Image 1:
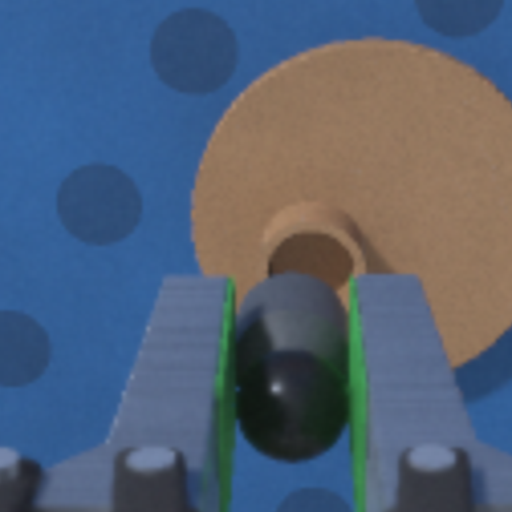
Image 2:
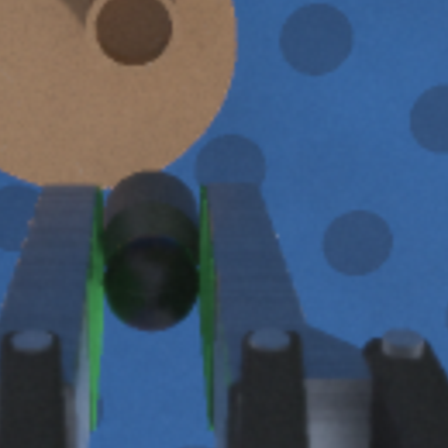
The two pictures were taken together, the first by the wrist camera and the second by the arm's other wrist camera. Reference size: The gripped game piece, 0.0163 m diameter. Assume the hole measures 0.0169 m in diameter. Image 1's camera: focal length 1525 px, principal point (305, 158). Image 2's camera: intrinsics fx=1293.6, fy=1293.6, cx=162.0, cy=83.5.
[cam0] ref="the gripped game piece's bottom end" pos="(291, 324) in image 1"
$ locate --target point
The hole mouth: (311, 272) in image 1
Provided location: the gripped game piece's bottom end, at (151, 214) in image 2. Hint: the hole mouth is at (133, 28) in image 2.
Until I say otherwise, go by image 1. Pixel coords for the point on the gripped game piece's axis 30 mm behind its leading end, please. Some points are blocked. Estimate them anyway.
(292, 412)

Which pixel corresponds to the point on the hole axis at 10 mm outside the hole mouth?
(309, 290)

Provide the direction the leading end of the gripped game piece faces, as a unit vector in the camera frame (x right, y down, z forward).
[-0.01, -0.27, 0.96]

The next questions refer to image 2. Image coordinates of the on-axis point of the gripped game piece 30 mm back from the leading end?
(151, 288)

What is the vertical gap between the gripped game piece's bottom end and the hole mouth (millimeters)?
68.5 mm

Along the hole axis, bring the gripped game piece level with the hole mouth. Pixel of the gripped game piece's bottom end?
(139, 101)

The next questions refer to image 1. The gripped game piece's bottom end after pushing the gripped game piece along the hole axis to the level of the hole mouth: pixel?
(305, 190)

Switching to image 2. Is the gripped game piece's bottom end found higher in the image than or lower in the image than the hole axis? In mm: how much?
lower, 16.6 mm

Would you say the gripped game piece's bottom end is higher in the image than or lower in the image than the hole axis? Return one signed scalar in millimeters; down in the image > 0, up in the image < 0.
16.6

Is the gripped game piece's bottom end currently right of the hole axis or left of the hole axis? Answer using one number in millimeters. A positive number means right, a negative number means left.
1.2

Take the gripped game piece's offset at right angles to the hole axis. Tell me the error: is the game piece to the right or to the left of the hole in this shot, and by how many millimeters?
To the right, 1.2 millimeters
